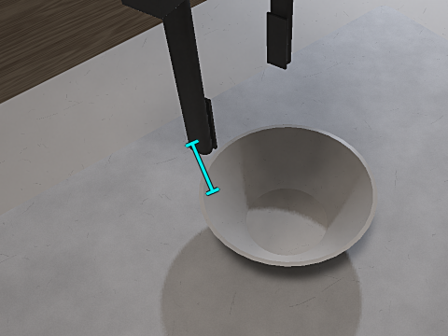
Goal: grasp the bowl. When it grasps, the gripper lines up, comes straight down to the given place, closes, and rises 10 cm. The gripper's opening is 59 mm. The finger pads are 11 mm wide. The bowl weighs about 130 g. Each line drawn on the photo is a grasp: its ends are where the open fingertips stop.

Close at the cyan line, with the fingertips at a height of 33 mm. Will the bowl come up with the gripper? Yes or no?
No
